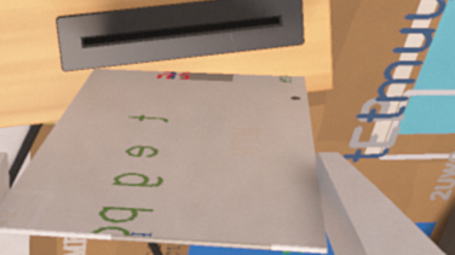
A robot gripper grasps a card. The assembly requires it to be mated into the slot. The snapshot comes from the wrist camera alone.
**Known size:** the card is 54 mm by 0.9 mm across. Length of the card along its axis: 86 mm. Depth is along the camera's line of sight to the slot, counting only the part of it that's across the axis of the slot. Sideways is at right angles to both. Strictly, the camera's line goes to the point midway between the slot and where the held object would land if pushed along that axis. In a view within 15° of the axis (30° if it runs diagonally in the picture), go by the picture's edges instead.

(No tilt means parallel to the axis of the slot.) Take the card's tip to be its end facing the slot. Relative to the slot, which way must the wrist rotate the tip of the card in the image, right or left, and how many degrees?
Left, 12 degrees
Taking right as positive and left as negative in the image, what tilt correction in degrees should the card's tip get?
-12°
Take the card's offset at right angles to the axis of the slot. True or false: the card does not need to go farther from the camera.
True
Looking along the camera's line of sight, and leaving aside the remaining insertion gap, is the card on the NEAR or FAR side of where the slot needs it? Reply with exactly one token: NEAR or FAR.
FAR
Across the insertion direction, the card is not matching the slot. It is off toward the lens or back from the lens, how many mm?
Back from the lens, 6 mm.
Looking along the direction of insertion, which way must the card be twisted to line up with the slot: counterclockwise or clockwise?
counterclockwise
